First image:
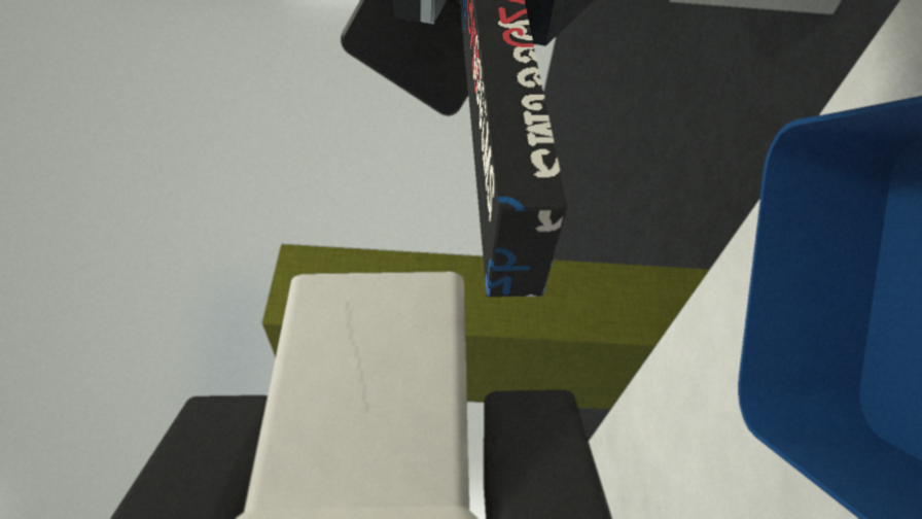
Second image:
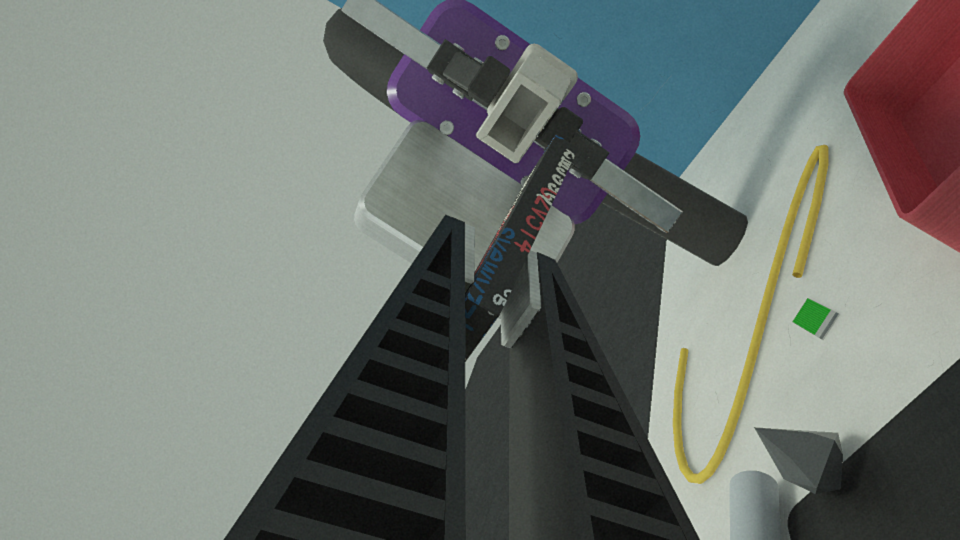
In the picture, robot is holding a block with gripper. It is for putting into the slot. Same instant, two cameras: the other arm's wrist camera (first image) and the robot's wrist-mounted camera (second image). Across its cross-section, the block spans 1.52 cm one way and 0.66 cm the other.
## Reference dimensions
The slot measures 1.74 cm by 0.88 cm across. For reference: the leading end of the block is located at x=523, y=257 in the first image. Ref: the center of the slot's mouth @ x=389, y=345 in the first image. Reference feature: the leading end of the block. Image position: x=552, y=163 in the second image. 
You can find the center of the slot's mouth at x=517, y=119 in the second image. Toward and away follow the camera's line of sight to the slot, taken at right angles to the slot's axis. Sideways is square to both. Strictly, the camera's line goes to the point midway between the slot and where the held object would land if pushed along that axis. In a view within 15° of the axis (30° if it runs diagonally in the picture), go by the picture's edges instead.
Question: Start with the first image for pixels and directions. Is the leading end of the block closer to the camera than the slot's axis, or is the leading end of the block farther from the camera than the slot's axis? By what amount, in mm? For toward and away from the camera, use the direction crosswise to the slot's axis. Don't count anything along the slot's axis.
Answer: closer, 0.1 mm

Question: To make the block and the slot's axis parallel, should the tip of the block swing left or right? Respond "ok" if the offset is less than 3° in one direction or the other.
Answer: ok

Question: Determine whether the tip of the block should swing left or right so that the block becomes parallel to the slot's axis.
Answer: left

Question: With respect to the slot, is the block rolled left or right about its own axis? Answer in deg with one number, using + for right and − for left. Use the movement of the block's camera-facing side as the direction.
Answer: +3

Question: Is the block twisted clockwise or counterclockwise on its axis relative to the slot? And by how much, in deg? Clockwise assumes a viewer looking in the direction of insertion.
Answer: counterclockwise, 3°

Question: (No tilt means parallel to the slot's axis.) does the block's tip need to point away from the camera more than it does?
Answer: no

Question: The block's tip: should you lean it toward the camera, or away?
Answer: toward
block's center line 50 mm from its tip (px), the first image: x=487, y=3
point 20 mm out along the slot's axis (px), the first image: x=399, y=198
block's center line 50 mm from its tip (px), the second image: x=501, y=260
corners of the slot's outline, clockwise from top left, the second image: x=521, y=83, x=548, y=103, x=513, y=152, x=487, y=134
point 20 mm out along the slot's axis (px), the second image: x=501, y=146
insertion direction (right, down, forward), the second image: [0.24, -0.50, 0.83]
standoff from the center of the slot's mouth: 10.6 mm
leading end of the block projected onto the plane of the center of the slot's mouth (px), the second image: x=558, y=148
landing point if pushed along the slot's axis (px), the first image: x=532, y=342
